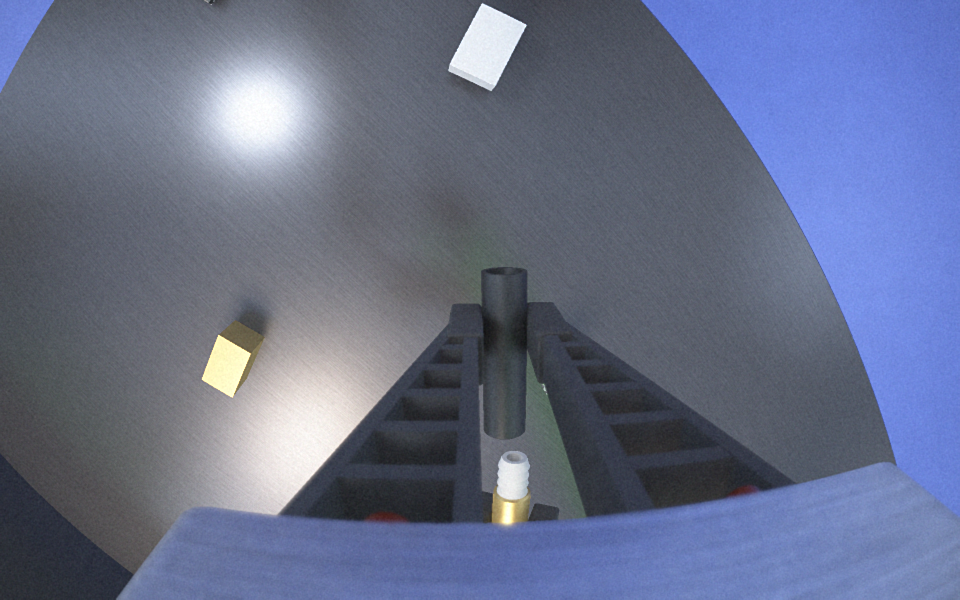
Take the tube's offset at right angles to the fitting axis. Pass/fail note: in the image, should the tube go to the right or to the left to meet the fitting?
To the right
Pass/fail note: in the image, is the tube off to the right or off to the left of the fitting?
Off to the left
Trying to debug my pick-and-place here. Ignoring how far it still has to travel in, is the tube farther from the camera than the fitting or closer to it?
Farther
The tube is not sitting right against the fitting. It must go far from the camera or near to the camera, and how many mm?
Near to the camera, by 5 mm.
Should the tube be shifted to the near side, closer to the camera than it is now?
Yes
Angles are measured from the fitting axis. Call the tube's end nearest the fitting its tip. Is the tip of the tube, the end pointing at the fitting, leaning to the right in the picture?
Yes
